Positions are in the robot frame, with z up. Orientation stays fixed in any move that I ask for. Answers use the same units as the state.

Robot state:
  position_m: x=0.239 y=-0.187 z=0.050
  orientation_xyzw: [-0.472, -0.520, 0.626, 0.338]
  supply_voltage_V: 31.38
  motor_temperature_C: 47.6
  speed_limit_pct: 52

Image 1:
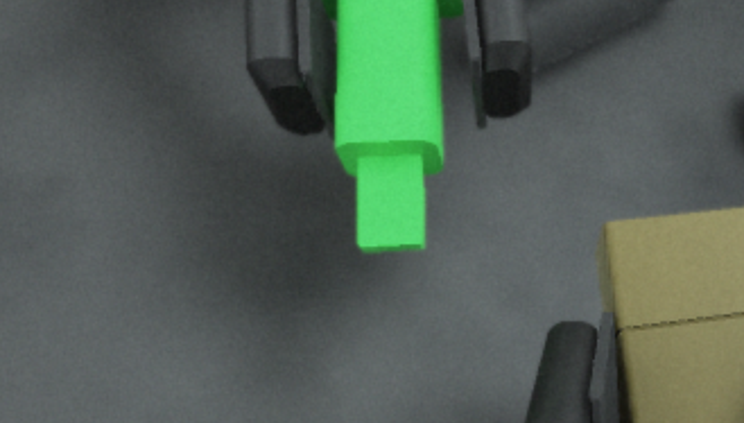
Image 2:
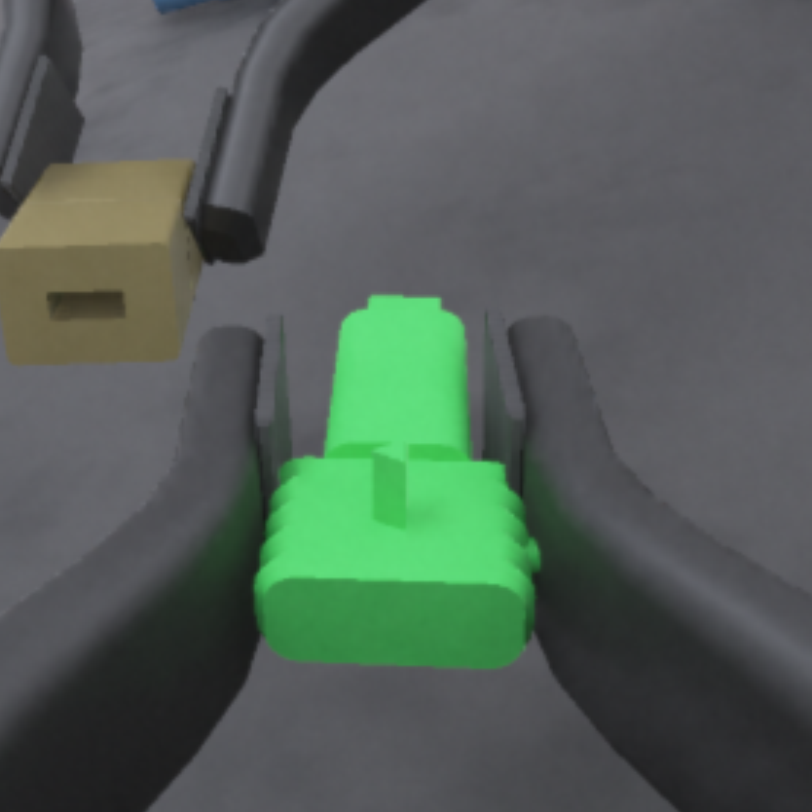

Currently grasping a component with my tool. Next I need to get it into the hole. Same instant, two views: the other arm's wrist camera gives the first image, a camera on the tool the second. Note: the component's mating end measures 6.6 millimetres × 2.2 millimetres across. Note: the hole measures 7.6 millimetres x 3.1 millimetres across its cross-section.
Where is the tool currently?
x=0.239 y=-0.187 z=0.050
